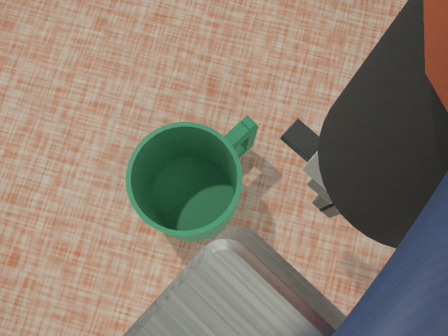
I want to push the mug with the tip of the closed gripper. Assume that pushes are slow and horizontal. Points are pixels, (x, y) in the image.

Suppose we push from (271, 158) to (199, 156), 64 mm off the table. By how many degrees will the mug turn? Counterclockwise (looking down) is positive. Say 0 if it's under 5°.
26
